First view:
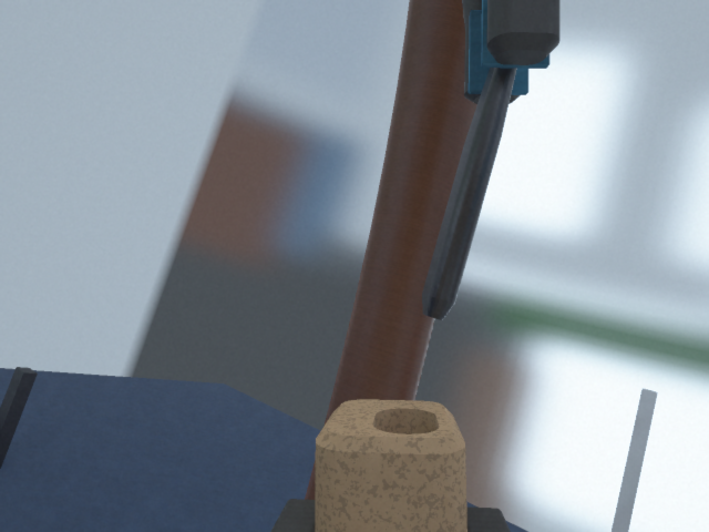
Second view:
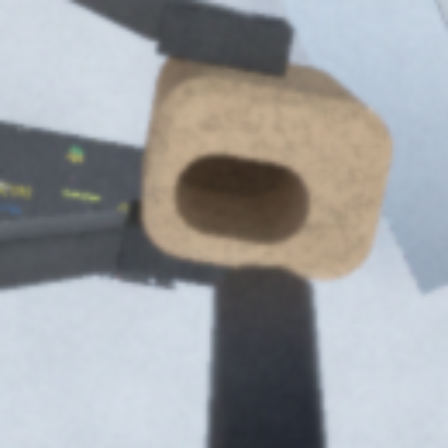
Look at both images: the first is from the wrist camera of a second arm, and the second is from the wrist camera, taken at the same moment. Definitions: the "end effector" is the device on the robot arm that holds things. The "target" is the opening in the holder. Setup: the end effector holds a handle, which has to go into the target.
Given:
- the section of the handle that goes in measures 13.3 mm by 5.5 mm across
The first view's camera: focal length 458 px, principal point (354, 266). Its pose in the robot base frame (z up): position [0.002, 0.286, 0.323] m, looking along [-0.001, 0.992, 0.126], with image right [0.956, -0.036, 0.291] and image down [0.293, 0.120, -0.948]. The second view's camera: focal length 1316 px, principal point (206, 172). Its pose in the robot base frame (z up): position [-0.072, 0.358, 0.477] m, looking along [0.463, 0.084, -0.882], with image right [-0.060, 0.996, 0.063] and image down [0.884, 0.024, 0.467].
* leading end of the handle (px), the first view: (432, 317)
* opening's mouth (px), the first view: (405, 419)
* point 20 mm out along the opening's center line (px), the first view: (404, 318)
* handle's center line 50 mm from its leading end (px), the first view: (496, 88)
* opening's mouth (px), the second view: (242, 199)
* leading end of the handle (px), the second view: (263, 275)
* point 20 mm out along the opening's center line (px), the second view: (252, 230)
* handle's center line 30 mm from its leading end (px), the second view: (266, 413)
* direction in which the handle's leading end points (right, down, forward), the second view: [0.03, -0.45, 0.89]
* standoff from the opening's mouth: 20.3 mm
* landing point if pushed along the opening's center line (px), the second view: (252, 239)
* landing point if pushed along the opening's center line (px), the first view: (433, 417)

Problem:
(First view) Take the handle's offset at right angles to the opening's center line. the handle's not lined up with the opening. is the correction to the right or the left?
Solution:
to the left

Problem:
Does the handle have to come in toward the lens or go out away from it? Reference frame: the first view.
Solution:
in

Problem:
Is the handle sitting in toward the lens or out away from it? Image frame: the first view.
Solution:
out

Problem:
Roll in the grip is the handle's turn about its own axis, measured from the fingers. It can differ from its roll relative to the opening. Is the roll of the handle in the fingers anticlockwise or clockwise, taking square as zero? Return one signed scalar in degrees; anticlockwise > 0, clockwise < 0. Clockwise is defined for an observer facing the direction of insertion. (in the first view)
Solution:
3

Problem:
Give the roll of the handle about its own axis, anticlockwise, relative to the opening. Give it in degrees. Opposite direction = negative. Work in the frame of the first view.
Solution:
7

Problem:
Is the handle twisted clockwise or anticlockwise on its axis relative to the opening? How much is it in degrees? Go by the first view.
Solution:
anticlockwise, 7°

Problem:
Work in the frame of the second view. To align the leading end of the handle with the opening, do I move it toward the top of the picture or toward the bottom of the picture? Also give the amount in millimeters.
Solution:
up, 6.1 mm

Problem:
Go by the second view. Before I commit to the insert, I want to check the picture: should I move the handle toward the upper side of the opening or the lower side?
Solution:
Move it toward the upper side in the picture.

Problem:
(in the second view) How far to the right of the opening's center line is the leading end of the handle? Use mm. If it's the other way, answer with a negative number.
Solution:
1.5

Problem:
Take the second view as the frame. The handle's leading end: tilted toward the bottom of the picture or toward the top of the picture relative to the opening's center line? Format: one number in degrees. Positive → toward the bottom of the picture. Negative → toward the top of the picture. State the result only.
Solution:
-16

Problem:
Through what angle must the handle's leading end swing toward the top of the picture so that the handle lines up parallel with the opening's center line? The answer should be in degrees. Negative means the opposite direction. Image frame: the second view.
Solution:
-16
